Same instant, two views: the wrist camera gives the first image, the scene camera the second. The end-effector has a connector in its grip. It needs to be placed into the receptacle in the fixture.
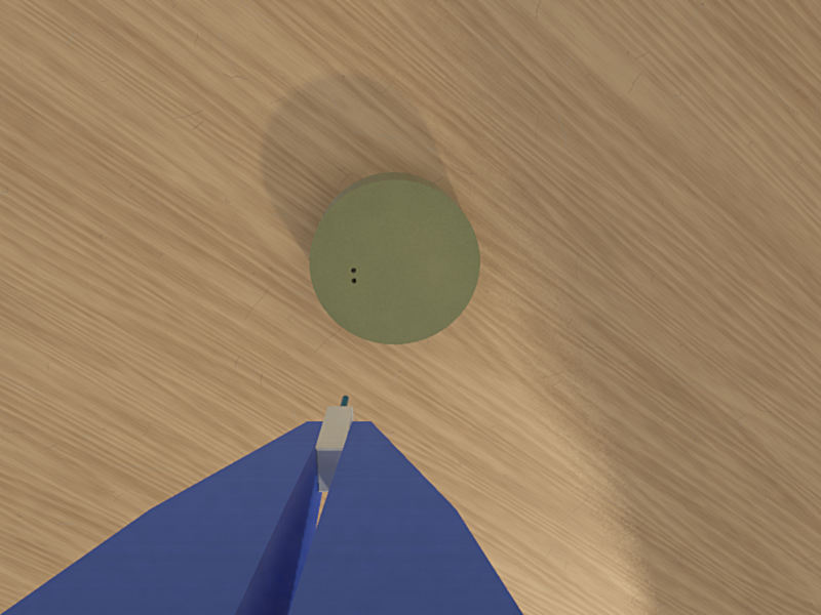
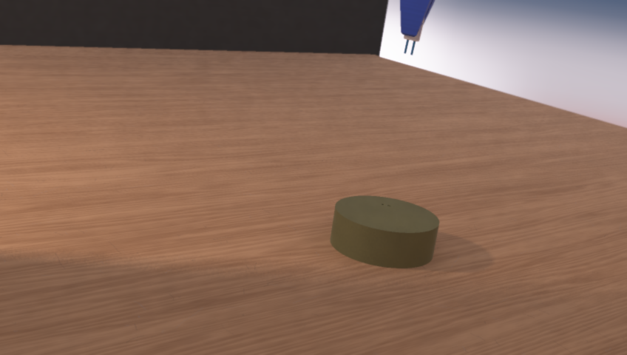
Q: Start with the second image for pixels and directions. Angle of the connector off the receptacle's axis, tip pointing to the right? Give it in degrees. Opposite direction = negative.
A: -3
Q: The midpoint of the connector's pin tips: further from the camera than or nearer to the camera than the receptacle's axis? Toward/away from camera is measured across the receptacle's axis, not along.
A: nearer
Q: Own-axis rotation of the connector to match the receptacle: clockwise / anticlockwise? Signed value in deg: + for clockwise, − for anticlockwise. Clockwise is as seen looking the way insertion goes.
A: 0
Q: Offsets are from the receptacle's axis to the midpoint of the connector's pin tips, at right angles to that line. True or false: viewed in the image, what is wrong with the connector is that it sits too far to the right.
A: False
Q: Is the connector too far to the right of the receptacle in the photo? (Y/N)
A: N
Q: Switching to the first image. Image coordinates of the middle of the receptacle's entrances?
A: [353, 275]
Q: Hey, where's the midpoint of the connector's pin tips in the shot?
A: [345, 406]
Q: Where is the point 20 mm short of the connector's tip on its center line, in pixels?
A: [332, 464]
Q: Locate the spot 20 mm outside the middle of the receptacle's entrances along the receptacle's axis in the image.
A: [351, 295]
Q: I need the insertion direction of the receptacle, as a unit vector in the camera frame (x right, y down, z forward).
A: [-0.05, -0.34, 0.94]
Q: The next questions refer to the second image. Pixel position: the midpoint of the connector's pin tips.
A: [408, 54]
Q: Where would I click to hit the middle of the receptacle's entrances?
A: [385, 204]
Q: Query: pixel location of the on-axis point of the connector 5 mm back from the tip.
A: [410, 44]
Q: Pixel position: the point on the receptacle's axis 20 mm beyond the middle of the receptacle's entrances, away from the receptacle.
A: [391, 170]
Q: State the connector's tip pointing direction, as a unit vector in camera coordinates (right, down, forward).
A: [-0.19, 0.95, 0.24]
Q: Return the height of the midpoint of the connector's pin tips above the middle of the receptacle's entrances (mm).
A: 83.0 mm
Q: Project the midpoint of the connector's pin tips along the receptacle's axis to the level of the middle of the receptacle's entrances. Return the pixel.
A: [382, 205]
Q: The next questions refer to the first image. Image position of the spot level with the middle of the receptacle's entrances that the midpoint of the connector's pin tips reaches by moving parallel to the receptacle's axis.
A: [358, 279]
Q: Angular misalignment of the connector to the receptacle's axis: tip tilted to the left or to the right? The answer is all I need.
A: right
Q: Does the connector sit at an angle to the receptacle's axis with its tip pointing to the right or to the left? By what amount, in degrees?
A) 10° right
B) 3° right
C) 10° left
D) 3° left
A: B
